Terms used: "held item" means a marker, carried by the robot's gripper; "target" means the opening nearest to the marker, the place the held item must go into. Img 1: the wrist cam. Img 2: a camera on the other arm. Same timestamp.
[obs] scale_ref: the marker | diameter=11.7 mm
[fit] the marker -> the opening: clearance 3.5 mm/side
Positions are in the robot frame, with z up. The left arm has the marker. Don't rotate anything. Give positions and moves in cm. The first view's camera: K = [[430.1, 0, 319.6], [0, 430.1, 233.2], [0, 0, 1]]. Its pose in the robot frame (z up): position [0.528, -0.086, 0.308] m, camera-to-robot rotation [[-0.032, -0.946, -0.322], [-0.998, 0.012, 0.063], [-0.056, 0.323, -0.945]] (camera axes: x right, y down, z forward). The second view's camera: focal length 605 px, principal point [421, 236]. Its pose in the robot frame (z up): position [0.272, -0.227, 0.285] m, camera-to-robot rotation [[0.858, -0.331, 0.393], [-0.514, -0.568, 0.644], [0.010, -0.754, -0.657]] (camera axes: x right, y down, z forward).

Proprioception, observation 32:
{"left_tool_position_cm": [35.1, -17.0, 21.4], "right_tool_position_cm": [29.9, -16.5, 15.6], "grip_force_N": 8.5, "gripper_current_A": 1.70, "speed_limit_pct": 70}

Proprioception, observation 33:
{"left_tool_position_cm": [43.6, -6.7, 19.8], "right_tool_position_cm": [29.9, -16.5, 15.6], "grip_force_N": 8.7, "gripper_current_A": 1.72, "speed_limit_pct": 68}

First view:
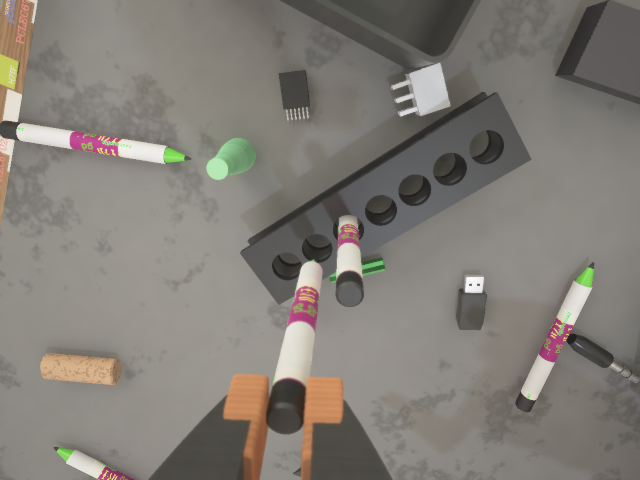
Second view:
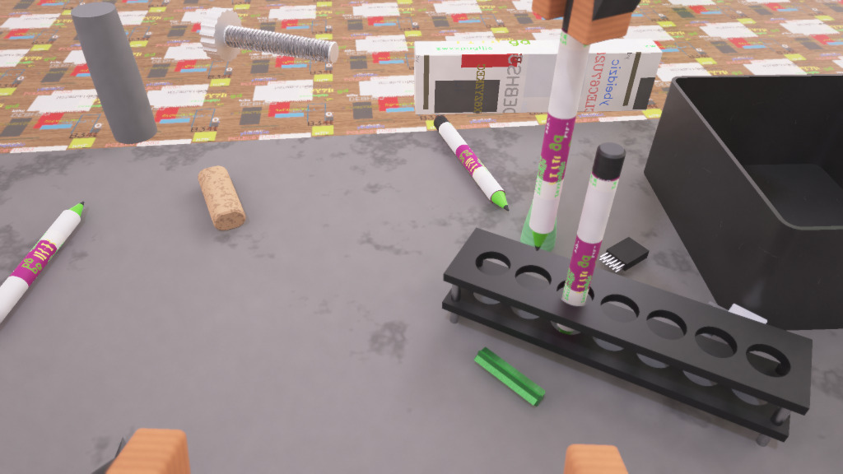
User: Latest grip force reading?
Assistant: 8.7 N
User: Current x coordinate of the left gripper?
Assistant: 43.6
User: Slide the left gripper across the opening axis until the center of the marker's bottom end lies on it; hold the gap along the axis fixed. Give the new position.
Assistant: [43.6, -6.8, 19.8]
